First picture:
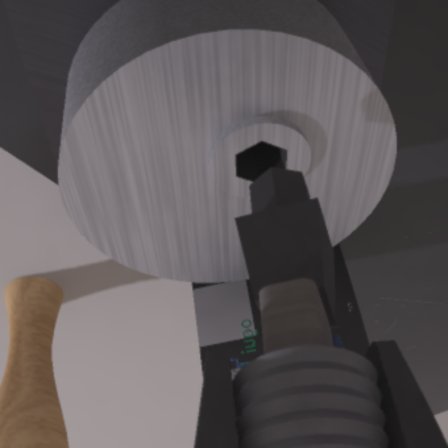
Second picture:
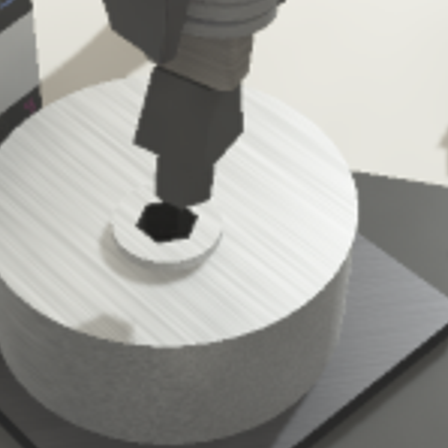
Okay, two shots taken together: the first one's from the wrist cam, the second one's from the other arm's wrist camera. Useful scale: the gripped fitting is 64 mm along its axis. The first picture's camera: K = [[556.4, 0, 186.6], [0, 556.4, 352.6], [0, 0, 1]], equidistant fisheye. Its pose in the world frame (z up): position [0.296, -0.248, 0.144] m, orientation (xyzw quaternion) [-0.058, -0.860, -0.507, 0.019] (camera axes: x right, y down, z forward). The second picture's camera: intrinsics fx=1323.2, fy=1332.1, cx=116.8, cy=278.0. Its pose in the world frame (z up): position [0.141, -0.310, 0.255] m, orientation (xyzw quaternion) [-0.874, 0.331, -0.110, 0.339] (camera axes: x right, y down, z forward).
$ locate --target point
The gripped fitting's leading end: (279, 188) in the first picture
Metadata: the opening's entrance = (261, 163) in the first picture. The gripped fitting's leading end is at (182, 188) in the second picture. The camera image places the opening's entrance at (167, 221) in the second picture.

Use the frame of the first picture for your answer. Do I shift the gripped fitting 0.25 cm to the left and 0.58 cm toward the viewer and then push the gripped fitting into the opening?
No. That move goes the wrong way. Tilt the gripped fitting's tail end 5° to the right and 2° away from the viewer, pivoting on its leading end. Roll it 17° clockwise, as seen from its tail end. Shift the gripped fitting 0.25 cm to the left and 0.58 cm away from the viewer. Then guide it straight in.
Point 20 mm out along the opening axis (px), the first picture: (277, 224)
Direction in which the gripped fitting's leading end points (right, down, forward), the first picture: [0.00, -0.87, 0.50]
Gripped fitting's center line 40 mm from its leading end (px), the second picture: (200, 29)
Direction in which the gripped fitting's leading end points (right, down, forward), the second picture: [-0.05, 0.70, 0.72]
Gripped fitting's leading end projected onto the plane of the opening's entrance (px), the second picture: (182, 238)
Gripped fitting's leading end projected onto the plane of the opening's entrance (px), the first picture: (266, 143)
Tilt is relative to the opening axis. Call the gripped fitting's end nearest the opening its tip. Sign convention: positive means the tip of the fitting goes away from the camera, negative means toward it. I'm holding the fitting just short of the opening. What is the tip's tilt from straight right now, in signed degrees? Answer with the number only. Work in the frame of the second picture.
-3
